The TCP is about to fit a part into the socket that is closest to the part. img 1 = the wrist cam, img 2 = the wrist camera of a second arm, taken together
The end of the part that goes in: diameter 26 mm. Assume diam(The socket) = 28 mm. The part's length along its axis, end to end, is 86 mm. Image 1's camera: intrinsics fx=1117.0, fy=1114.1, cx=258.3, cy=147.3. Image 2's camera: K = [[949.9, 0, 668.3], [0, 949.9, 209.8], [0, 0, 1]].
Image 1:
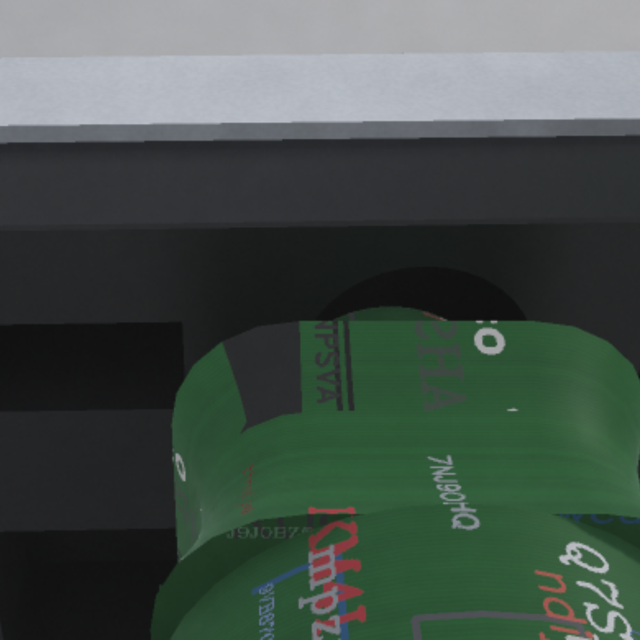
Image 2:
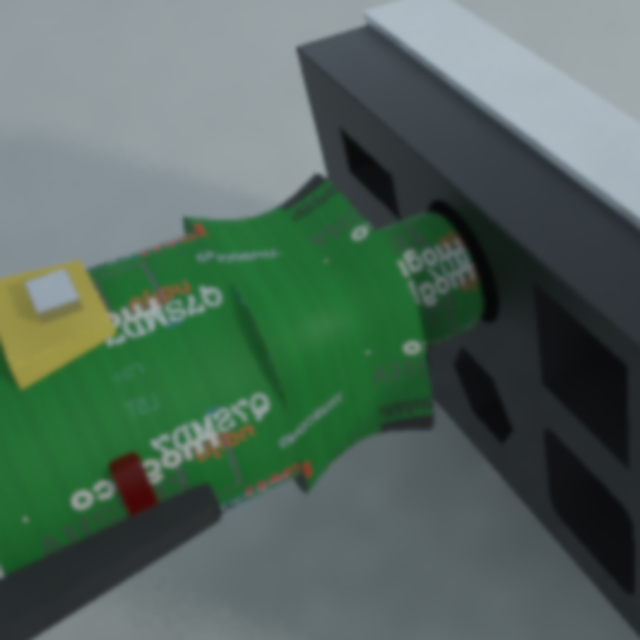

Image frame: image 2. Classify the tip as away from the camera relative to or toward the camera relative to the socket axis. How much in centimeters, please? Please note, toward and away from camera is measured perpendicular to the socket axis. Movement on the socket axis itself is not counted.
Away, 0.52 cm
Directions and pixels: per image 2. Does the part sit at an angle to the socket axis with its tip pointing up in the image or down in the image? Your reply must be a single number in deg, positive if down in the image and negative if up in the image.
3
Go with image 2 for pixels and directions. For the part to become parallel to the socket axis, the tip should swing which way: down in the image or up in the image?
Up
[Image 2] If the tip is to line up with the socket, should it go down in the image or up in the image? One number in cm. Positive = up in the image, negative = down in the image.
0.03
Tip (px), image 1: (385, 391)
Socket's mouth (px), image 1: (416, 362)
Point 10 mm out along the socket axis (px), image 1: (429, 421)
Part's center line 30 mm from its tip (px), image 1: (416, 591)
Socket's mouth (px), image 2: (462, 262)
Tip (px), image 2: (452, 268)
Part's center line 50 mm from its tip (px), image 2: (206, 371)
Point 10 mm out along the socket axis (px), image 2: (418, 282)
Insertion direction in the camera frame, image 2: [0.76, -0.39, 0.53]
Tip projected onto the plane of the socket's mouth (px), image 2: (455, 266)
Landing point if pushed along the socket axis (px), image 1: (384, 387)
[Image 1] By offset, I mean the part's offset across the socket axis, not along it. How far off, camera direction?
2.9 mm too far from the camera.
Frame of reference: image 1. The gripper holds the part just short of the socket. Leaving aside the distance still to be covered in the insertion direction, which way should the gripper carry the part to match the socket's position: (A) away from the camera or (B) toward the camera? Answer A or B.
B
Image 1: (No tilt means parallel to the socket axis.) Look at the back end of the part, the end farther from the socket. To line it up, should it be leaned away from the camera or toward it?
Away
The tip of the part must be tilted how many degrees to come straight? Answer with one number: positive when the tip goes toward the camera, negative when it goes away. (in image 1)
+3°
